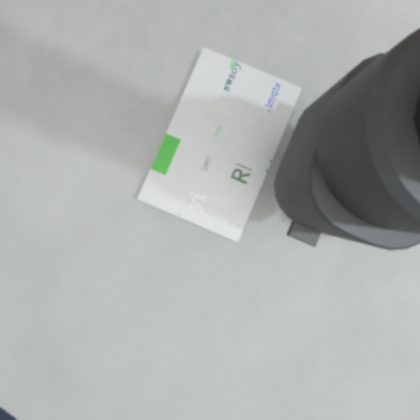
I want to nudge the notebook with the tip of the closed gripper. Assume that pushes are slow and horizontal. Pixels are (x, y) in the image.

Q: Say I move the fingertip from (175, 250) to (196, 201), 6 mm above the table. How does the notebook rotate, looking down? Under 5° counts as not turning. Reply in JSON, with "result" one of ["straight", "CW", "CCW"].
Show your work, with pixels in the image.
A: In the image, it goes mostly up.
The center of mass is at (220, 144).
The push's line passes through the center of mass.
Pushing up, through the center of mass, slides it with almost no turn.
Answer: {"result": "straight"}
